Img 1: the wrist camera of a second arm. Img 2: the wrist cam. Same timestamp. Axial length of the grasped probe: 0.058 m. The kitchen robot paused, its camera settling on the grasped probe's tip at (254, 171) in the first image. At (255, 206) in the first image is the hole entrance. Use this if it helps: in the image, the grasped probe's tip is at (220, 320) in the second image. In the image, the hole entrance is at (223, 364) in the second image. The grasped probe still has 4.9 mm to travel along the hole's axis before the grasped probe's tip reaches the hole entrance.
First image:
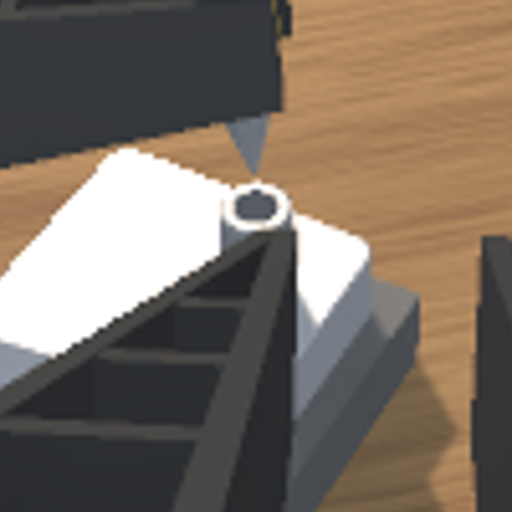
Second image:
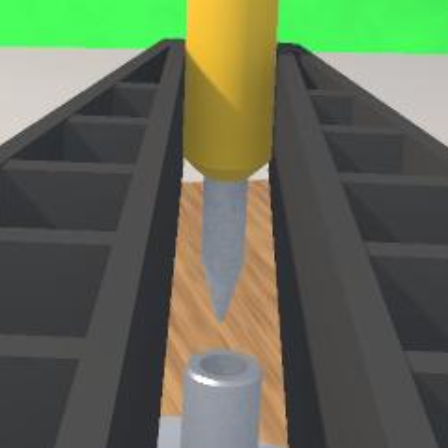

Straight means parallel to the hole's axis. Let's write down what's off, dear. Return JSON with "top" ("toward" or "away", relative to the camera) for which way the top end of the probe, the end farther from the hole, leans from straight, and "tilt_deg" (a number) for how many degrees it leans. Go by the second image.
{"top": "toward", "tilt_deg": 4}
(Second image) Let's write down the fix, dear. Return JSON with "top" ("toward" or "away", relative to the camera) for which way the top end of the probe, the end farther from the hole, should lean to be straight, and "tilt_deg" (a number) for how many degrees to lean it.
{"top": "away", "tilt_deg": 4}
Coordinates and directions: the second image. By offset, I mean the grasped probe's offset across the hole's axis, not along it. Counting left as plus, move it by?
-0.6 mm
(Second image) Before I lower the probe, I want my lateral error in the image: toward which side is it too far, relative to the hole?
The left.
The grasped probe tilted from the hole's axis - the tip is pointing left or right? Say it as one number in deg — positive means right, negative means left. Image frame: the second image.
1
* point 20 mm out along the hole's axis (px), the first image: (248, 73)
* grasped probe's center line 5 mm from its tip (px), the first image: (249, 138)
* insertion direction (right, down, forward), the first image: [0.00, 0.74, 0.67]
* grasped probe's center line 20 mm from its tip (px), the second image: (227, 141)
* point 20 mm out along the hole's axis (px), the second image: (233, 183)
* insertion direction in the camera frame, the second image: [-0.05, 0.99, 0.10]
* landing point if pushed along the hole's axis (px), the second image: (217, 364)
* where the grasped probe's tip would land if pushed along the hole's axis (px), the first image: (255, 202)
